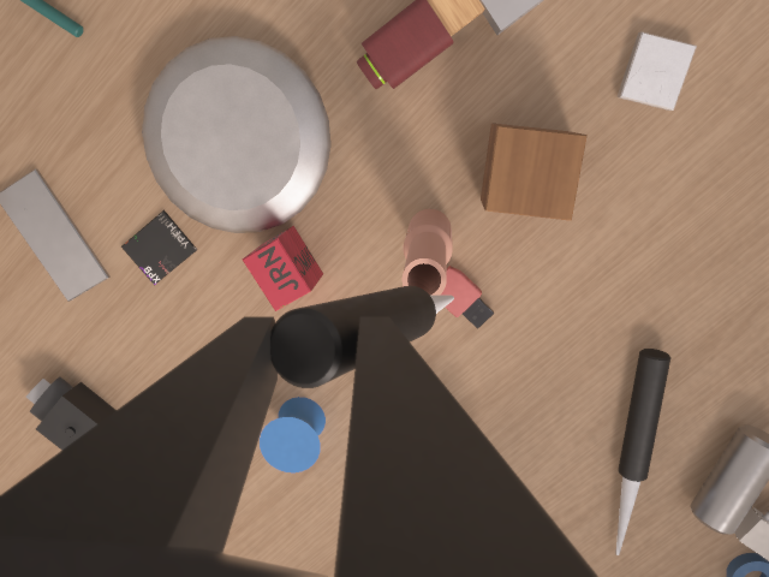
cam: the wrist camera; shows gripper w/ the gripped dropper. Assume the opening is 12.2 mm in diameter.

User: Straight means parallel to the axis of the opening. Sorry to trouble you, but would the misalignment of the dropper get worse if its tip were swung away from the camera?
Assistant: Yes
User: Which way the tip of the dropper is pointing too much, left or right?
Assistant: It points too much to the right.
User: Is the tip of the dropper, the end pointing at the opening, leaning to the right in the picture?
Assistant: Yes
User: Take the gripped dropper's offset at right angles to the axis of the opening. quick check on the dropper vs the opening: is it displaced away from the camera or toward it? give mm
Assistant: away from the camera, 5.0 mm
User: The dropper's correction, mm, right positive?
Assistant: -10.0 mm
